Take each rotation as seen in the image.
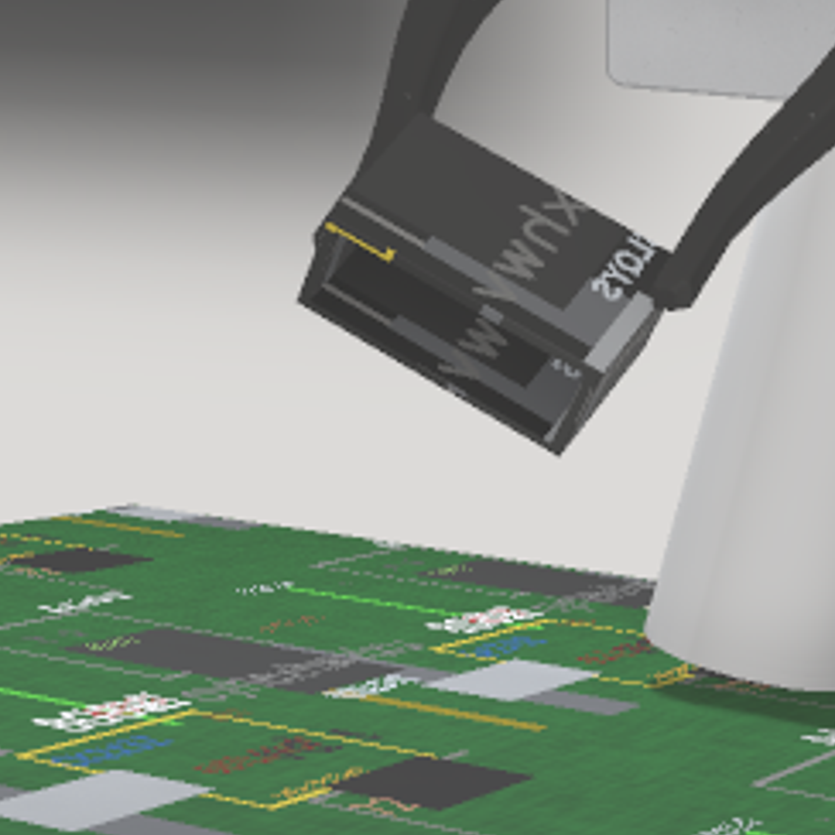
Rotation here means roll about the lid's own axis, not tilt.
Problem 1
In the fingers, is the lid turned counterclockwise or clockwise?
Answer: Clockwise
